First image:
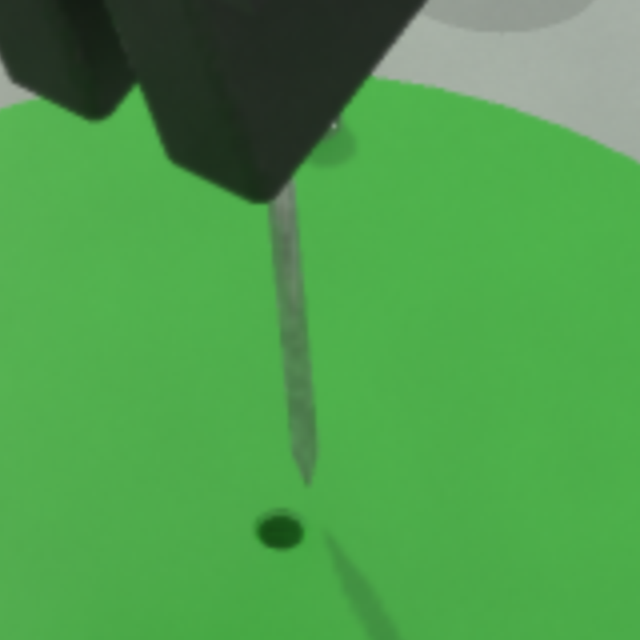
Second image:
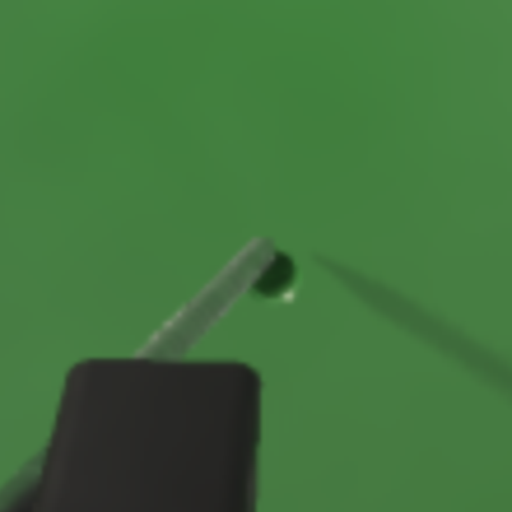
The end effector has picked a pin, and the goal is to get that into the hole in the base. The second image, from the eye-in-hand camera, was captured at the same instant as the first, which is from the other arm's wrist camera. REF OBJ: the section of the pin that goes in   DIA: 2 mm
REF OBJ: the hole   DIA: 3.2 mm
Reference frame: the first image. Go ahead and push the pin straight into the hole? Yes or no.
No. Swing the pin's rear end 5° right and 13° to the near side, pivoting on its tip. Shift the pin 1.9 mm left and 2.8 mm to the near side. Then push it straight in.
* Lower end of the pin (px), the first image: (308, 486)
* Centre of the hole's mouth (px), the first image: (281, 529)
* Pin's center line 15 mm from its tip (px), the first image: (291, 302)
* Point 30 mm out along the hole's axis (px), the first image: (284, 207)
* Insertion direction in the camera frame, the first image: [0.01, 0.68, 0.73]
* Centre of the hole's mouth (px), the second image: (273, 277)
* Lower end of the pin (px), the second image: (272, 239)
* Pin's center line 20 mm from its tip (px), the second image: (176, 339)
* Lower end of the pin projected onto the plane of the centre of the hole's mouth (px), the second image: (274, 230)
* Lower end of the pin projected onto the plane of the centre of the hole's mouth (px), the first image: (308, 500)
